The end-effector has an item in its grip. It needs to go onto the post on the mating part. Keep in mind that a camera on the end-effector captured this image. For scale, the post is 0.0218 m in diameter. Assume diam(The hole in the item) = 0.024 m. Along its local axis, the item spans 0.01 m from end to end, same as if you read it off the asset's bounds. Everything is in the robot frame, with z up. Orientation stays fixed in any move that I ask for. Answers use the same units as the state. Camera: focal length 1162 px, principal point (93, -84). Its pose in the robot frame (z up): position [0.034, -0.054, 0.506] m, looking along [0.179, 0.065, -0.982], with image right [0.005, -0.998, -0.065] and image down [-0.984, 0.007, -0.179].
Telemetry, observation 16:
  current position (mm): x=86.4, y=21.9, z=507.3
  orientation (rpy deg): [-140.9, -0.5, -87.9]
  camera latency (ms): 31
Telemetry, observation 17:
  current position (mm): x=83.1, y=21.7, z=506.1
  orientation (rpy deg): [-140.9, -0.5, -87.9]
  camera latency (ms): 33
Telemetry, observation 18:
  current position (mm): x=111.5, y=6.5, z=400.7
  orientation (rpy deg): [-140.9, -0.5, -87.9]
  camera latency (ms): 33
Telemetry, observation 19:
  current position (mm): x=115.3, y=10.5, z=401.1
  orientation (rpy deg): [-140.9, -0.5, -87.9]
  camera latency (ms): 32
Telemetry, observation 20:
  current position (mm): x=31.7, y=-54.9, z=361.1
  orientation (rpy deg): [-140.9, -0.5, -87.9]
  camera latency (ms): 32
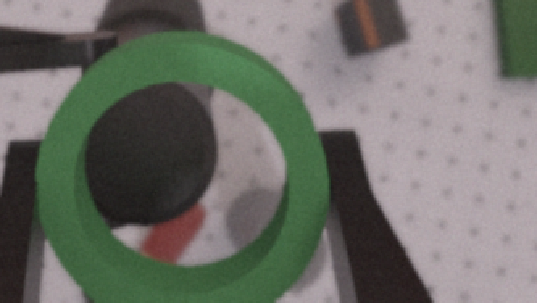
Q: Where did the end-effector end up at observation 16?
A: x=86.4, y=21.9, z=507.3
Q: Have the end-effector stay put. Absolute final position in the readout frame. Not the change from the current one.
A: x=31.7, y=-54.9, z=361.1
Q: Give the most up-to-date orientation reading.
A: [-140.9, -0.5, -87.9]
